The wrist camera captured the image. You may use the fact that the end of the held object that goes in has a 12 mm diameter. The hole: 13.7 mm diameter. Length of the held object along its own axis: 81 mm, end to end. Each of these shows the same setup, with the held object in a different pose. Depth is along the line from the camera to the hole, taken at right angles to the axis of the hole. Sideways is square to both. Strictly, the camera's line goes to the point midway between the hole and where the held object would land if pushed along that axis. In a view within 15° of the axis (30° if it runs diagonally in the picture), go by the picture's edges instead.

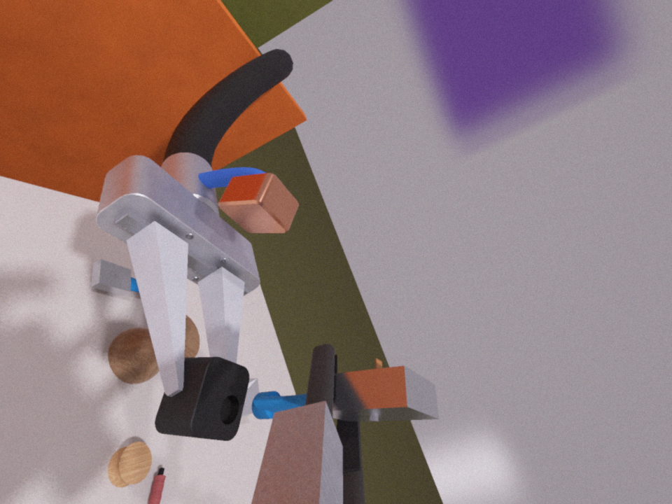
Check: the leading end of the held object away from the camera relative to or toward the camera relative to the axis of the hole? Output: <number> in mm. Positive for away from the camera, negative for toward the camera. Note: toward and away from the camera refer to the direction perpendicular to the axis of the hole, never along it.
-2.7

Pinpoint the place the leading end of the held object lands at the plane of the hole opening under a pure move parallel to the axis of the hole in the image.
[227, 403]

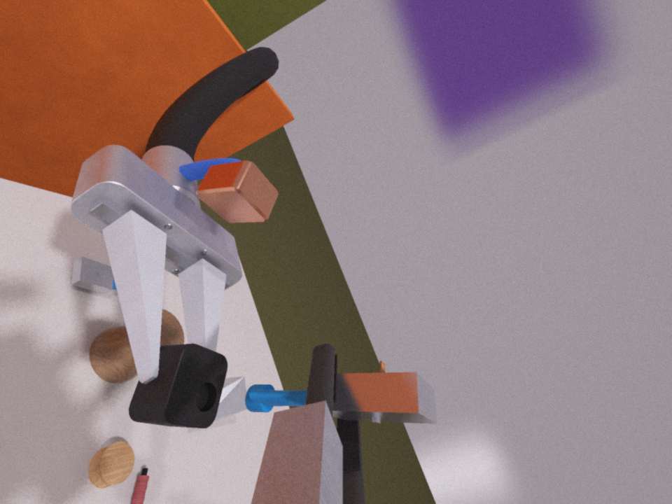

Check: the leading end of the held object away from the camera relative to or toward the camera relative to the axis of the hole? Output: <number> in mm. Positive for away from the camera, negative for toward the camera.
-0.1

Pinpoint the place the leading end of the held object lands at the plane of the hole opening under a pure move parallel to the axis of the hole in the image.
[206, 397]

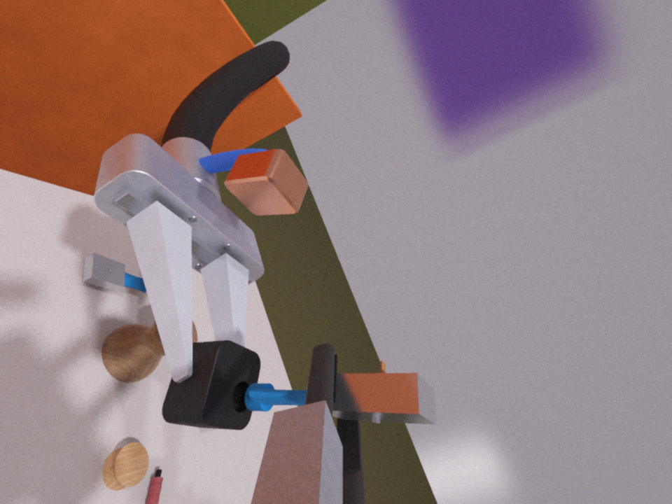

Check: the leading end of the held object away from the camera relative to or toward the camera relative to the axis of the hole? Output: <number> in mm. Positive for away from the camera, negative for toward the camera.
0.0

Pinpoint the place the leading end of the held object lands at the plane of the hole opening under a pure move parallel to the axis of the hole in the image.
[241, 396]

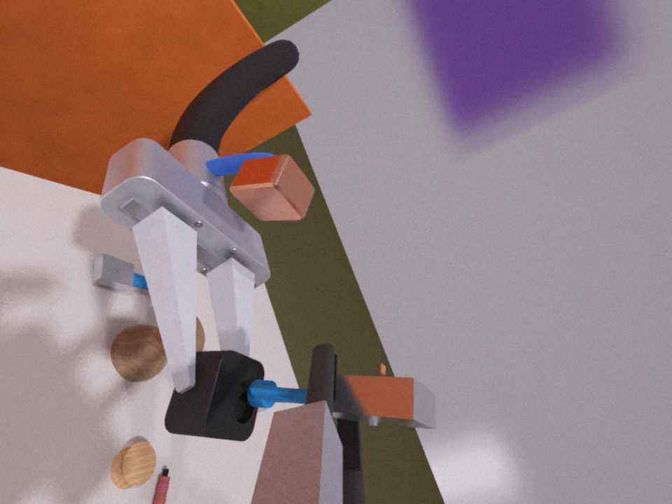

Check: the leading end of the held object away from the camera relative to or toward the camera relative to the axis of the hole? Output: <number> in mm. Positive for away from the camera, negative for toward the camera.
1.4

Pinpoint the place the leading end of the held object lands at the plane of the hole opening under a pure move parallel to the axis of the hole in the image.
[248, 392]

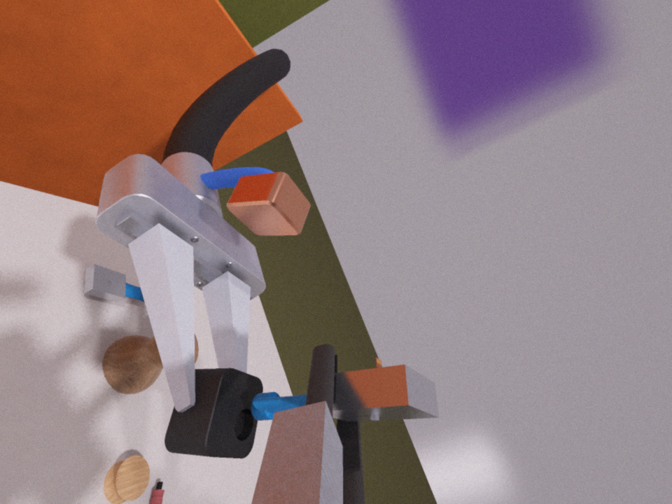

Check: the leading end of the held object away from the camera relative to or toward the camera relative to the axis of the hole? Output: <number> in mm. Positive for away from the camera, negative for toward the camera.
0.3

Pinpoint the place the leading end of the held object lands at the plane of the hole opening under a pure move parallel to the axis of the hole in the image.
[247, 406]

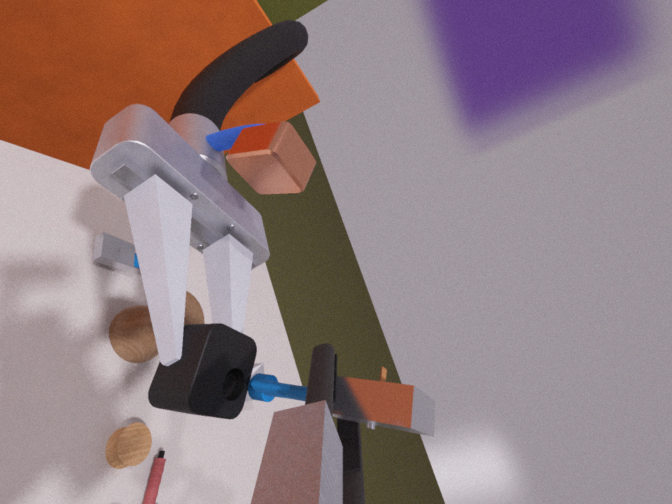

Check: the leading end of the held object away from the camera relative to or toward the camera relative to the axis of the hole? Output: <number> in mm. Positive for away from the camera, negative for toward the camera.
15.0

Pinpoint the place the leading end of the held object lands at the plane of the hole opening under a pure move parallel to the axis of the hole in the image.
[255, 386]

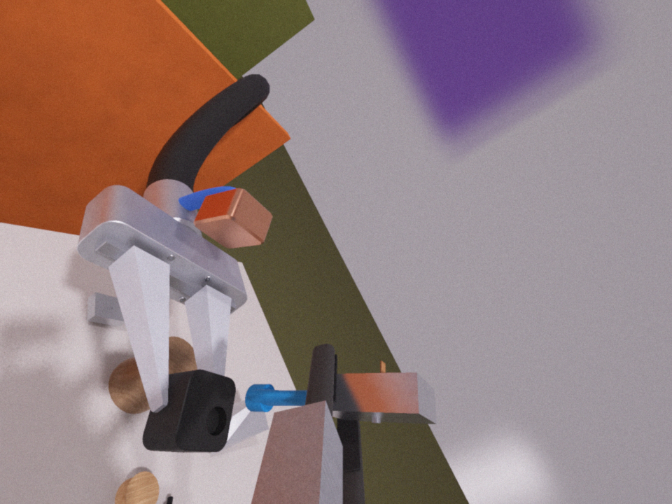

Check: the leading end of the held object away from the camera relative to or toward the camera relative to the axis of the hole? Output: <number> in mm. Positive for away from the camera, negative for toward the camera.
-8.4

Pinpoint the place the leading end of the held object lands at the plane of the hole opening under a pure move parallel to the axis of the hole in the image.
[205, 402]

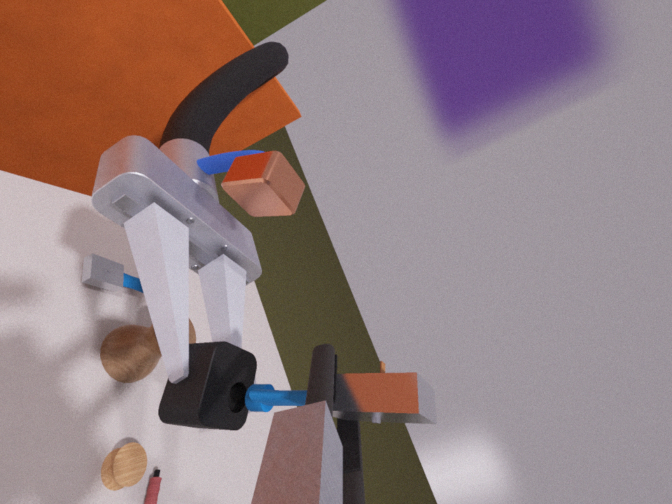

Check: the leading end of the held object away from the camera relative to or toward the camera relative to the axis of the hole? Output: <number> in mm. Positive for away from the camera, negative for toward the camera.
0.0

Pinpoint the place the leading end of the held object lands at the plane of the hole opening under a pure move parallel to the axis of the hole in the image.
[237, 397]
